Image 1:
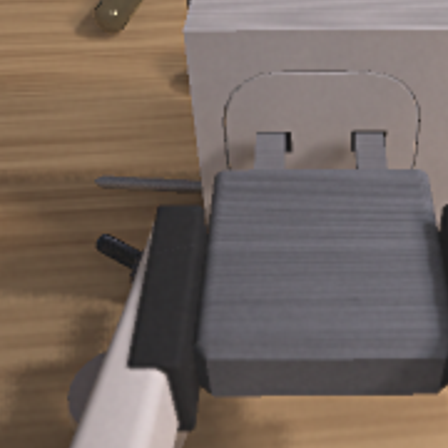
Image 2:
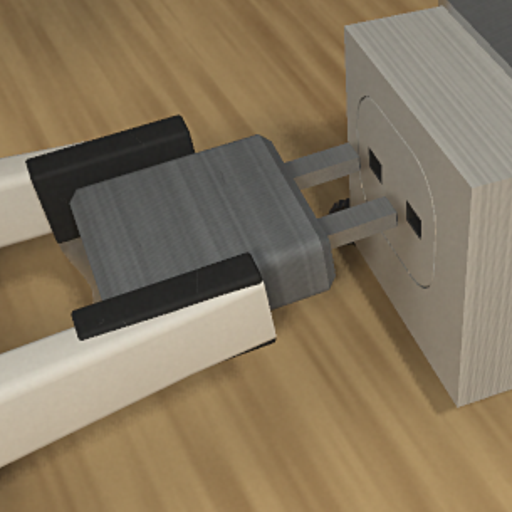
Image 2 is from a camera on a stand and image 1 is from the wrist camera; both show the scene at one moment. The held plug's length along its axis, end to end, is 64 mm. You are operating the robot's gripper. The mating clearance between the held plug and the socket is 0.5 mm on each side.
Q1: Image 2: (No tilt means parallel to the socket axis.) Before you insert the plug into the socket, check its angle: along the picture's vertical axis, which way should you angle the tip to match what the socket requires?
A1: Down
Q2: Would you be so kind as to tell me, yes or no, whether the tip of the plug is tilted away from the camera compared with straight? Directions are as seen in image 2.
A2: No
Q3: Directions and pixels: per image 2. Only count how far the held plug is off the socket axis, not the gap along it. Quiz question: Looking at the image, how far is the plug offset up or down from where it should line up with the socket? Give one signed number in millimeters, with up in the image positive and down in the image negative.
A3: +3.3 mm
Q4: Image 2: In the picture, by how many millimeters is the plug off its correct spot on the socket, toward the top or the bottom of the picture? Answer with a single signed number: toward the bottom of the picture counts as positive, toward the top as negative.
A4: -3.3 mm
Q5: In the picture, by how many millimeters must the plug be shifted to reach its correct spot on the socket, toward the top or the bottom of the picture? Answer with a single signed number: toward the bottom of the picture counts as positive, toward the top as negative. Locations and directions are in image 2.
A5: +3.3 mm
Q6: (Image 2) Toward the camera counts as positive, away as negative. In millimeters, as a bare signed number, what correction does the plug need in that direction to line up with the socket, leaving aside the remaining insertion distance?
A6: -2.1
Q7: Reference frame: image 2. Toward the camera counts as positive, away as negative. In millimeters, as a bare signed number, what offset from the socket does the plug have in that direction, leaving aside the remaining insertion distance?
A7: 2.1
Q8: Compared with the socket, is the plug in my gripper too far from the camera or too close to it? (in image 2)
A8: It's too close to the camera.
